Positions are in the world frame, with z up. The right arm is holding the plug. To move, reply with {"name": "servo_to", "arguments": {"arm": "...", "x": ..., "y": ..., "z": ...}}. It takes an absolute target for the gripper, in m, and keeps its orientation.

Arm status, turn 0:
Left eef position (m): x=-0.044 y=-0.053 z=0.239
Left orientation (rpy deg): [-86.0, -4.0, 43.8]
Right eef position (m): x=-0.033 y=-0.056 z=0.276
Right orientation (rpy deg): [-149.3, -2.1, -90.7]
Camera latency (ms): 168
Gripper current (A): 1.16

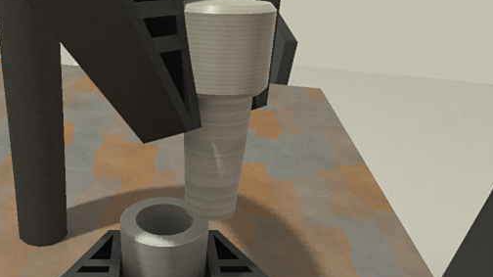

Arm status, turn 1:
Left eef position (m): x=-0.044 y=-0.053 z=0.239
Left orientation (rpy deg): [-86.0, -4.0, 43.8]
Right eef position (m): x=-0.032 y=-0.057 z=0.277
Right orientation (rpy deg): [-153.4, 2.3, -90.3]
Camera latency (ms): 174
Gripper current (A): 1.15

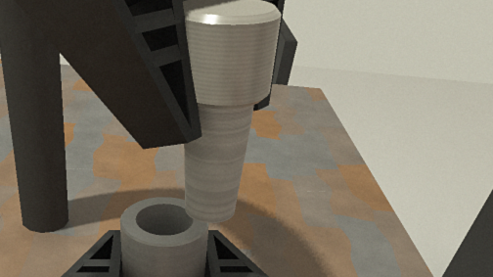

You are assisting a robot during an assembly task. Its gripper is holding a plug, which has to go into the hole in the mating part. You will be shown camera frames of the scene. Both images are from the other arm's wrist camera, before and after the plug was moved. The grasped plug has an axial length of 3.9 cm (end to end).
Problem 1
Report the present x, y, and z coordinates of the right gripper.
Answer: x=-0.032 y=-0.057 z=0.277
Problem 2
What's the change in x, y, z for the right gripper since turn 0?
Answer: x=0.001 y=-0.001 z=0.001
